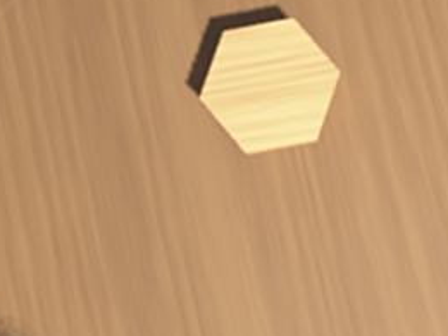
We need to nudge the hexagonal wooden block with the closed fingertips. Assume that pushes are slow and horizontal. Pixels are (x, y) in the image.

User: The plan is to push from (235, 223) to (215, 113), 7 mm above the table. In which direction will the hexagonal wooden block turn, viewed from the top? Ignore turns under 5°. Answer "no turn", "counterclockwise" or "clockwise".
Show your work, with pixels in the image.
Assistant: In the image, it goes mostly up.
The center of mass is at (270, 87).
The push's line passes left of the center of mass.
Pushing up, left of the center of mass, turns it clockwise.
Answer: clockwise
